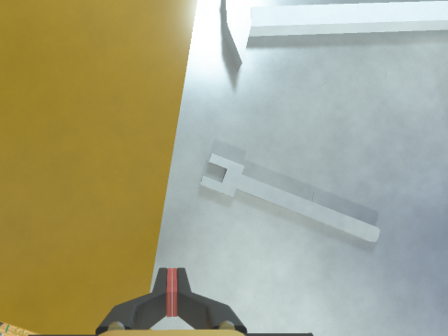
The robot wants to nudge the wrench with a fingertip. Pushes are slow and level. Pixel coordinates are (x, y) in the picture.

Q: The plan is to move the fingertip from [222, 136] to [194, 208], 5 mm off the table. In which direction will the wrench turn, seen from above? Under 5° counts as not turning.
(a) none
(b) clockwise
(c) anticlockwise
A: c
